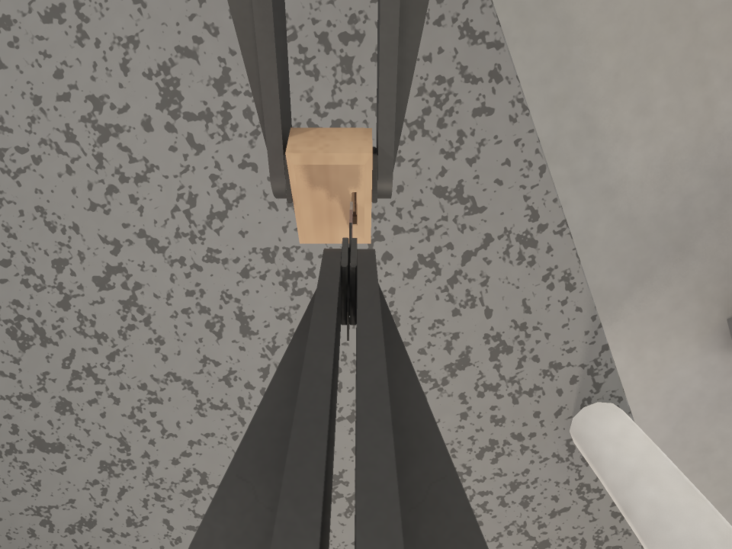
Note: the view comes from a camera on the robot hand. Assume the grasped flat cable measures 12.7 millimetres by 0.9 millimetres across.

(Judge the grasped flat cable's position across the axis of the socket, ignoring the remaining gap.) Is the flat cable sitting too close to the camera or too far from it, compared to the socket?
Too far
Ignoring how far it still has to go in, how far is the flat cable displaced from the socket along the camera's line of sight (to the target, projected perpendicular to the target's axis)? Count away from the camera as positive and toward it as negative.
+3 mm
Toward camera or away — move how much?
3 mm toward the camera.
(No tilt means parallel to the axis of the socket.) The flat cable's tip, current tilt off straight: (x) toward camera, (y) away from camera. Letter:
y
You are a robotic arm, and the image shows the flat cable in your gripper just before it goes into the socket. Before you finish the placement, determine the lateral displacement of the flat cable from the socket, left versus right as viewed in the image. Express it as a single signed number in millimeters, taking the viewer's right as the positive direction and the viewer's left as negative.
-1 mm
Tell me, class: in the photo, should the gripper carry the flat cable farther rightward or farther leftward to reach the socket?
It should carry it farther rightward.
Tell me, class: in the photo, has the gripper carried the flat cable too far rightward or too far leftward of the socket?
It has carried it too far leftward.
